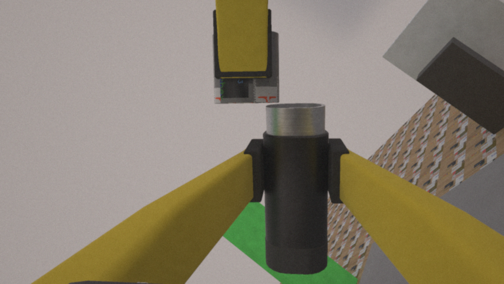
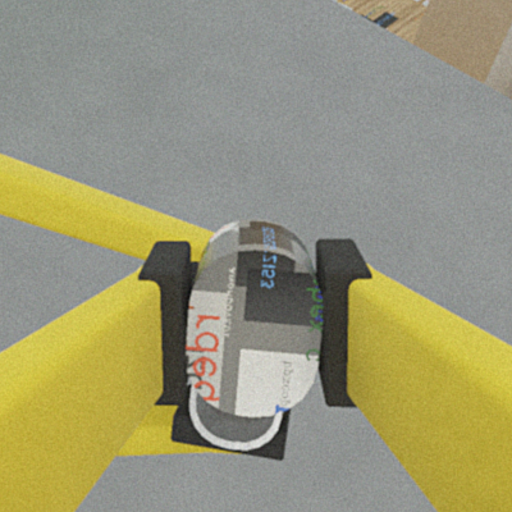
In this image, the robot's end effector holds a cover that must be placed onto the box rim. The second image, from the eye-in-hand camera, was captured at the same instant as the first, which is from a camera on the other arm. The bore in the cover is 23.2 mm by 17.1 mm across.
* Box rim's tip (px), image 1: (295, 105)
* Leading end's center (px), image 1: (246, 103)
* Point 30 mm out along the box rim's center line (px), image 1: (294, 24)
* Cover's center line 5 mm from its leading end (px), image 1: (246, 90)
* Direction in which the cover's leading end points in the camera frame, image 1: [0.02, 0.99, 0.11]
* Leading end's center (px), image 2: (253, 291)
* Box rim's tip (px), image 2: (237, 390)
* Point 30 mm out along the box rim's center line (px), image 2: (214, 457)
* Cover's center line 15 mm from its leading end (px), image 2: (253, 314)
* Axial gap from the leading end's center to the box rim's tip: 1.1 mm
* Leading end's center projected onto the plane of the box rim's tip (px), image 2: (253, 289)
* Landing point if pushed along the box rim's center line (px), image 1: (247, 106)
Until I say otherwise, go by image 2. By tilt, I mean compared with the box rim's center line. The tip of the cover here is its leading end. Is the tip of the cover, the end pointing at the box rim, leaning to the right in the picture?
No
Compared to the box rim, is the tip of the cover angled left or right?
Left.
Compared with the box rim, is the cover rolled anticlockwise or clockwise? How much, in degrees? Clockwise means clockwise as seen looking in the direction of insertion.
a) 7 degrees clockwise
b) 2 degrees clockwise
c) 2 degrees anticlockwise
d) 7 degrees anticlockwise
c
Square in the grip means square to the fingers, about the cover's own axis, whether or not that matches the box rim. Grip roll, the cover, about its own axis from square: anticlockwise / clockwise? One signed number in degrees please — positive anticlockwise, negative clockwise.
-5
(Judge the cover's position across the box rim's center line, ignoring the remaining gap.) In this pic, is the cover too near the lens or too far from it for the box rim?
Too near
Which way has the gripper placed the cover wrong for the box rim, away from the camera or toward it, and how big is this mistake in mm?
Toward the camera, 18.5 mm.
